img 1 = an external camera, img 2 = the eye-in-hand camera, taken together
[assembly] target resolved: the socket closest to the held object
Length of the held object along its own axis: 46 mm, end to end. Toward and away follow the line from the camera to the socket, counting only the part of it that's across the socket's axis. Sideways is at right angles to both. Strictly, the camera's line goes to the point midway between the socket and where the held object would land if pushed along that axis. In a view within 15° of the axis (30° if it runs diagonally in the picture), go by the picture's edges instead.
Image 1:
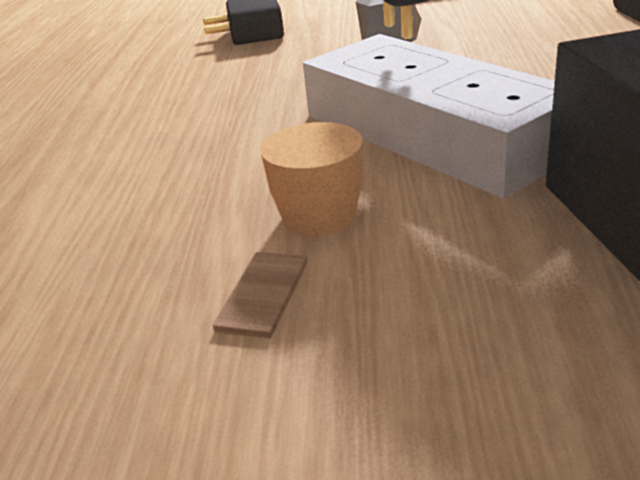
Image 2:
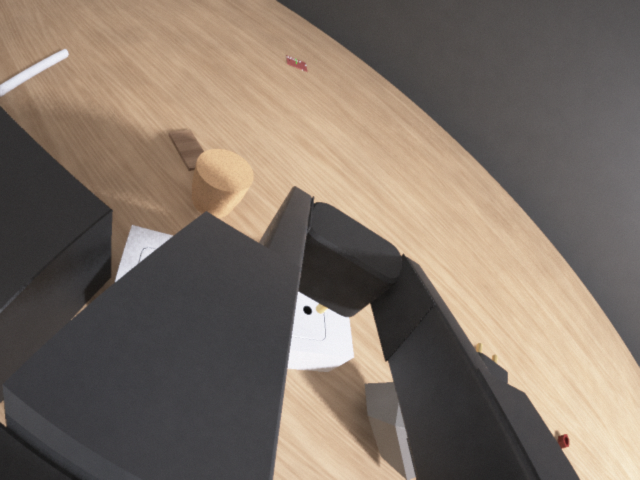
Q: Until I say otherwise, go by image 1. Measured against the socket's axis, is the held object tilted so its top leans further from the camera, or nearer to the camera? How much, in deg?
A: 0°
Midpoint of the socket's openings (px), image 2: (289, 306)
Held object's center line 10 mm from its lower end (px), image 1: (397, 6)
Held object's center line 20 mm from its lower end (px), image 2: (322, 277)
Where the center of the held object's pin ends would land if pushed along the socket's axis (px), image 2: (289, 311)
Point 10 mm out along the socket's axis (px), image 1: (393, 38)
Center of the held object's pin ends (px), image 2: (300, 299)
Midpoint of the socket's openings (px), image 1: (394, 62)
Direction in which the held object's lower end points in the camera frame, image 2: [-0.47, 0.57, 0.68]

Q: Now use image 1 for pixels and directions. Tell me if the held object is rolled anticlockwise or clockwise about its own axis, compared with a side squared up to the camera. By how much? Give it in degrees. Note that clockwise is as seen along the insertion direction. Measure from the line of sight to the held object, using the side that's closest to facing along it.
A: Anticlockwise, 22°

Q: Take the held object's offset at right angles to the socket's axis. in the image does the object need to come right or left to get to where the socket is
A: left
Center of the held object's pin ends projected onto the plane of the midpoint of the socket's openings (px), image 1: (399, 60)
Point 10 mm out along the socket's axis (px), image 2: (298, 297)

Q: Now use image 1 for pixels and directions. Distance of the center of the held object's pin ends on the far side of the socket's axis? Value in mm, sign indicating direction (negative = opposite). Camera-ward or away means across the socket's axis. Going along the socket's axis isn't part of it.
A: 1.5

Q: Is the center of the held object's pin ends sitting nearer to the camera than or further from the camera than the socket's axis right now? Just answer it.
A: Further

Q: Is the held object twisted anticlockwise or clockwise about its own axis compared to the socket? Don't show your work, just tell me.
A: Clockwise
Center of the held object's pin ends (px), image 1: (398, 31)
